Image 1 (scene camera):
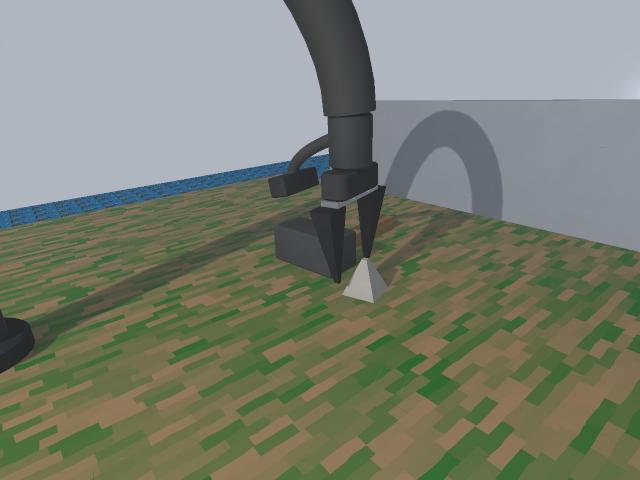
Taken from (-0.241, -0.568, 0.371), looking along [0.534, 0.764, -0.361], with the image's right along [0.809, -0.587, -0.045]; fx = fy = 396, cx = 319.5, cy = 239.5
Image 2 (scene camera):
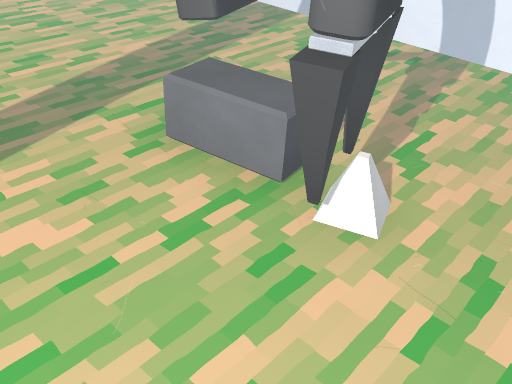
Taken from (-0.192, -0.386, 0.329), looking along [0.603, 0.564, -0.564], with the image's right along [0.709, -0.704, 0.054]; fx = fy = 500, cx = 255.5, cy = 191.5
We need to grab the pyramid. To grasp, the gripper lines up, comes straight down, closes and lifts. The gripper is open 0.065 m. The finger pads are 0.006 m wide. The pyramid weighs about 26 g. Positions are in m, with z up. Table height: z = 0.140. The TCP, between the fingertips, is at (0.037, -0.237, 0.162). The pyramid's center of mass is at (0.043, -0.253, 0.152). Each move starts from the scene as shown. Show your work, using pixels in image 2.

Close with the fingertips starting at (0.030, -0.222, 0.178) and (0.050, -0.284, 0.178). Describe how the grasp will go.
Open fingertips: (310, 147) and (414, 178)
Their height above the table: 0.038 m
Way in: clear.
The fingers overlap it by 0.004 m from their tips.
Width at the pads: 0.009 m
Once gripped, the pads press on it about 25° from head-on.
Weight: about 26 g
Center of mass: (355, 195), 0.002 m horizontally from the middle of where it's gripped
The pads can hold that.
Answer: It's held firmly, and lifts cleanly.

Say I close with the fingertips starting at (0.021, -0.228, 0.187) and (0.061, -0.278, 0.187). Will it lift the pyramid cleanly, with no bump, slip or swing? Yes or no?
Open fingertips: (308, 143) and (419, 154)
Their height above the table: 0.047 m
Way in: clear.
Between the pads: nothing. They close 0.004 m short of it.
Answer: No
